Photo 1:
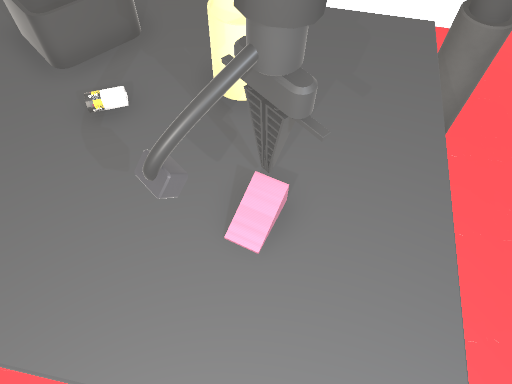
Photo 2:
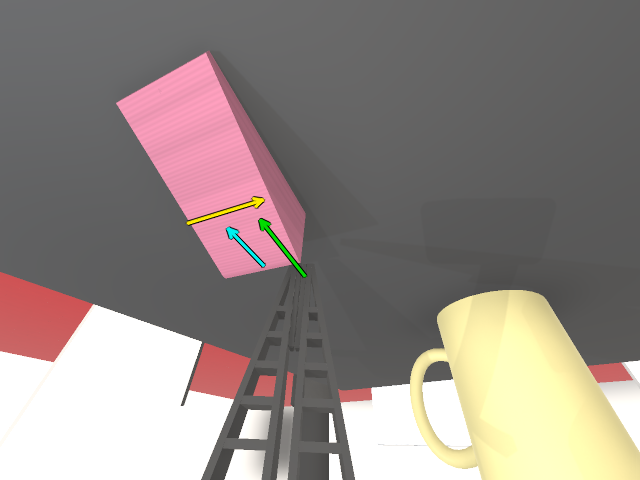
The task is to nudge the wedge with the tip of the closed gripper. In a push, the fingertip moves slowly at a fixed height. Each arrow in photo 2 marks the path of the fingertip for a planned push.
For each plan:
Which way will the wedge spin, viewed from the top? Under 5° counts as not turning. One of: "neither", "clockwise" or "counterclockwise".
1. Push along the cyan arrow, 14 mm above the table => clockwise
